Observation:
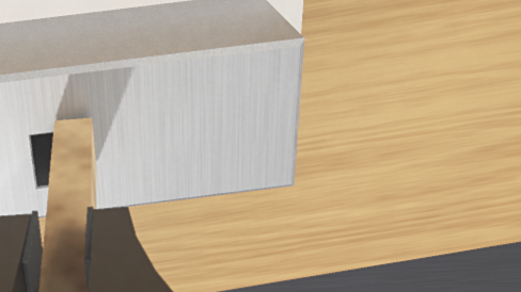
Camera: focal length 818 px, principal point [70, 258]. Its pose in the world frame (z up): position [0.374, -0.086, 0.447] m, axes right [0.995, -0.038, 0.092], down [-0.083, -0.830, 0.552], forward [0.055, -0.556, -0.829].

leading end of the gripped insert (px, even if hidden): [76, 143]
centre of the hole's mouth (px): [52, 159]
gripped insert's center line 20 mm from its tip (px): [73, 204]
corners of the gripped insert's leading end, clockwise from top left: [58, 122], [88, 119], [93, 163], [63, 166]

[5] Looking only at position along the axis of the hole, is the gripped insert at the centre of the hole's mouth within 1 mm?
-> yes
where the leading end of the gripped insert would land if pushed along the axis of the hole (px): [75, 141]

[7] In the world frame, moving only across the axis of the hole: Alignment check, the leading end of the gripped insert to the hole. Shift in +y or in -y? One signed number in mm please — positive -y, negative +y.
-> +3

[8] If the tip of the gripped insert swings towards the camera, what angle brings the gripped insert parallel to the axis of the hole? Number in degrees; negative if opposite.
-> -1

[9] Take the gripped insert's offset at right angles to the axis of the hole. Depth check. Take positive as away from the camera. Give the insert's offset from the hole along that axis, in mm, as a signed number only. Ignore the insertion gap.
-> -3

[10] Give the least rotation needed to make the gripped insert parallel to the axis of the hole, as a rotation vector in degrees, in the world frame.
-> [-2, 7, 0]

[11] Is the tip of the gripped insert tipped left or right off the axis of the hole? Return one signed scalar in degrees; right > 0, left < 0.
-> +7
